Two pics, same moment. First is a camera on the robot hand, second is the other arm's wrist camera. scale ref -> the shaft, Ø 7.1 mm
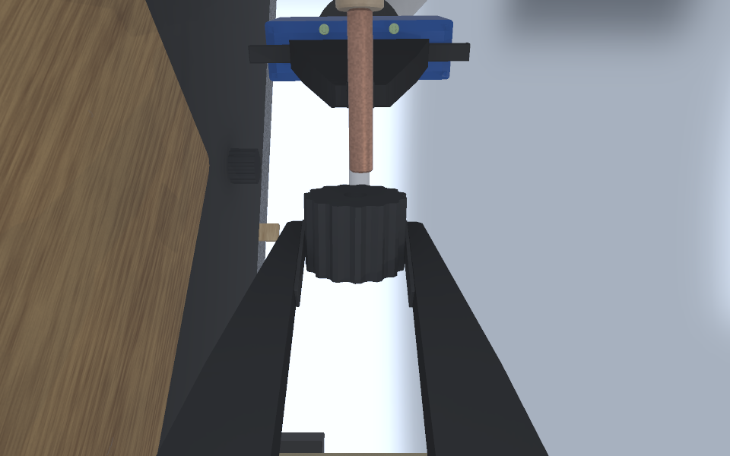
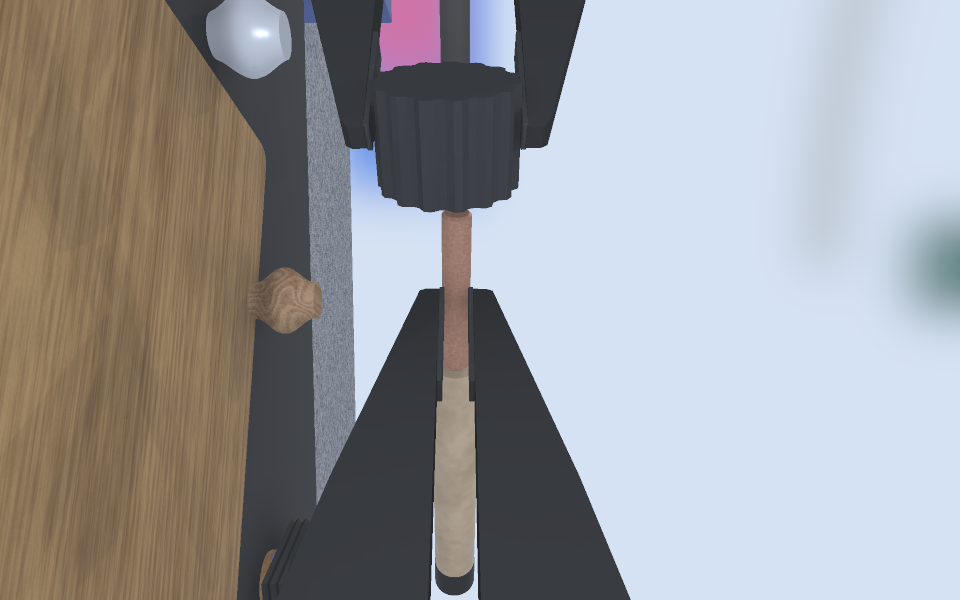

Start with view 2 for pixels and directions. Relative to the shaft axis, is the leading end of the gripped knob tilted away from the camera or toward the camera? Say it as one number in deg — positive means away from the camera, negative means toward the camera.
0.0

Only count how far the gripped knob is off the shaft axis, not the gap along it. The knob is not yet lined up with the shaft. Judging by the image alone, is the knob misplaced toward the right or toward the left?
Toward the left

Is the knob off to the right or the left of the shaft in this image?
The left

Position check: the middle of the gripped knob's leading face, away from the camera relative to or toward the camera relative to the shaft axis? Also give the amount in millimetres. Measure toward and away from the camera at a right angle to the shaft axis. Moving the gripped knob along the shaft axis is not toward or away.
away, 0.3 mm

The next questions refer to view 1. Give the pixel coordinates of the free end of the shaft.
(361, 171)

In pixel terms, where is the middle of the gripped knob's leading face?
(355, 194)

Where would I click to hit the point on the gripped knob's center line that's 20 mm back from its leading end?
(355, 256)

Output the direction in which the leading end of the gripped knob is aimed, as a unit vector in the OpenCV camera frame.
[0.01, -0.96, -0.30]

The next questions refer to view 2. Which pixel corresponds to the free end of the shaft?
(456, 212)

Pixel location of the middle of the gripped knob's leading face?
(448, 182)

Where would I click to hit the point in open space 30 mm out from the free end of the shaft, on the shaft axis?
(457, 79)

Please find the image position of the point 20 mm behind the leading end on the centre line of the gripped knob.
(446, 93)

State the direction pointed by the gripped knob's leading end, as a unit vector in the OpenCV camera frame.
[0.00, 0.83, 0.55]

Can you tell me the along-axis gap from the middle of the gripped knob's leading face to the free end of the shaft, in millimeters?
7.1 mm

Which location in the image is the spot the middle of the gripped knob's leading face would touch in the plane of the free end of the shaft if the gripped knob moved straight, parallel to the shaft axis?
(448, 211)

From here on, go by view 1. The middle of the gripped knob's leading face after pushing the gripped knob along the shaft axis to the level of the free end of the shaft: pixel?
(355, 171)

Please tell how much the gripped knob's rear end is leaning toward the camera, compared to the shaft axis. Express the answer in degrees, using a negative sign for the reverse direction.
0.0
